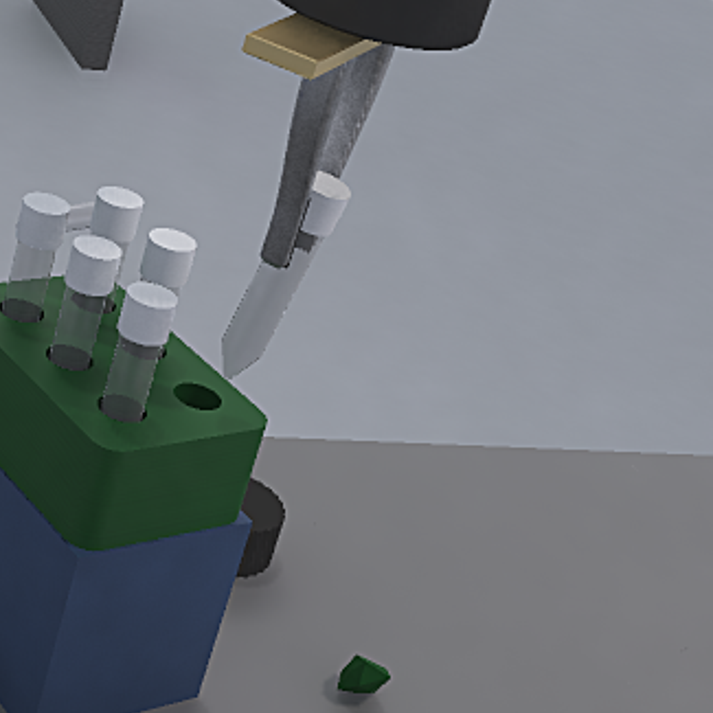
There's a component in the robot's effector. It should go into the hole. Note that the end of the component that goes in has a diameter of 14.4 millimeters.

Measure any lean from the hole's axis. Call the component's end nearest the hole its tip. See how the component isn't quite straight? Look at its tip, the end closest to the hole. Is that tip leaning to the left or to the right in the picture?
Left
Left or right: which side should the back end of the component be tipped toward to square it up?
Left
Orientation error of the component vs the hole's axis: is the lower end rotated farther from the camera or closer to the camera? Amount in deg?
Farther, 3°
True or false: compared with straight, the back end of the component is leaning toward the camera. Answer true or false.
true
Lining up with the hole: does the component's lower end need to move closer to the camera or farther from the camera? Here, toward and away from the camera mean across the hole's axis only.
Farther
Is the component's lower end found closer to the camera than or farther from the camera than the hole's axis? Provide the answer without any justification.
Closer
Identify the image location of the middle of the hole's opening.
[197, 396]
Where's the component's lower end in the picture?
[227, 375]
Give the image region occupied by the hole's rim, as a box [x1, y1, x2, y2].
[173, 382, 221, 410]
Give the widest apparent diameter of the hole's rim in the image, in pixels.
50 px
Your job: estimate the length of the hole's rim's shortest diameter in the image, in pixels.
24 px
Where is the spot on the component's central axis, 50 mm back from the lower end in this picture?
[286, 260]
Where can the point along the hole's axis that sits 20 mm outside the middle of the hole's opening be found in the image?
[211, 348]
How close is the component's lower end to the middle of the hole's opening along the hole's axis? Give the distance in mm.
14.5 mm
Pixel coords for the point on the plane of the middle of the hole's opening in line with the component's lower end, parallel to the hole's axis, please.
[216, 410]
